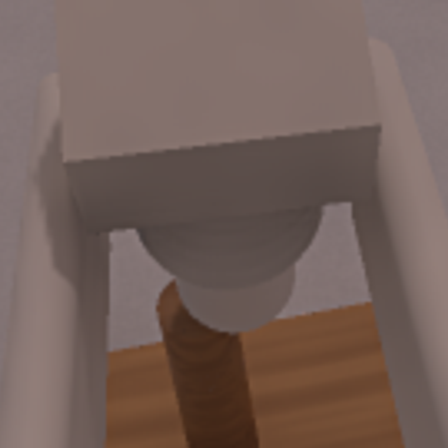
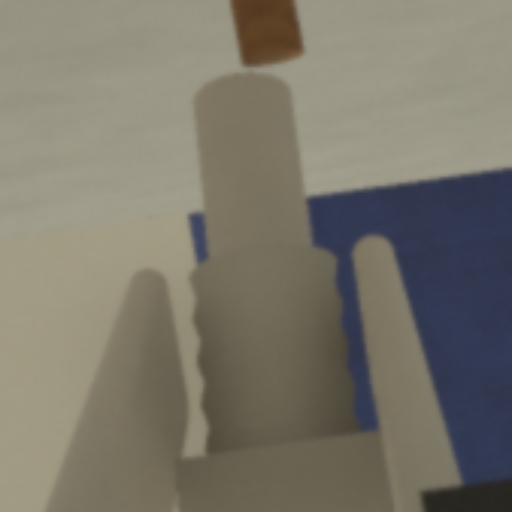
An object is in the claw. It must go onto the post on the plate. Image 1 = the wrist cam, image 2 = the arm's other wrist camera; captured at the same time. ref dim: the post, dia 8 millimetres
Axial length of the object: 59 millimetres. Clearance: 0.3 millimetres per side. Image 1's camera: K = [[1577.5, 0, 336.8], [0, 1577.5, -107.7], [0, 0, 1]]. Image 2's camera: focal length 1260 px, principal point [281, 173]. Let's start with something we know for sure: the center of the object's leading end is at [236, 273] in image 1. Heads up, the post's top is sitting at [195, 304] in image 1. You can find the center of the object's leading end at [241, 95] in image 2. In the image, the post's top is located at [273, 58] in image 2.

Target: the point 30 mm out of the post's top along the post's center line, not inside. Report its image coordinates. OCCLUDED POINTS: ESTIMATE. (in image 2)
[318, 302]

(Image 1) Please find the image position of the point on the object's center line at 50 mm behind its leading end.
[215, 67]

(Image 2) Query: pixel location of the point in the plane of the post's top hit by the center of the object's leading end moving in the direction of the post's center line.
[236, 66]

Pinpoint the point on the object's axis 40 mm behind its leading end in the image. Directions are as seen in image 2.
[280, 418]

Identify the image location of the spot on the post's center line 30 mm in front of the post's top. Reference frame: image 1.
[155, 109]

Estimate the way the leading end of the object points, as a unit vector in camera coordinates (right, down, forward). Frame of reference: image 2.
[-0.12, -0.90, 0.41]

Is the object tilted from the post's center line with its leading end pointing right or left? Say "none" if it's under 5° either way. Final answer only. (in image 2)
none

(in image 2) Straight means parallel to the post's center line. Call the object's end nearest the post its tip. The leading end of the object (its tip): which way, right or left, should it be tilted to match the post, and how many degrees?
Left, 3°

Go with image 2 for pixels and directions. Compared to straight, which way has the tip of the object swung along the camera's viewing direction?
Away from the camera

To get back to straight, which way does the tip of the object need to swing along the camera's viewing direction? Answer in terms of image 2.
Toward the camera

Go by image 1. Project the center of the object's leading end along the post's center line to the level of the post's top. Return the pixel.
[239, 295]

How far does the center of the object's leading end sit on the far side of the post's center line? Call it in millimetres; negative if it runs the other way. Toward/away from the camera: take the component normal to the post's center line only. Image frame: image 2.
0.4
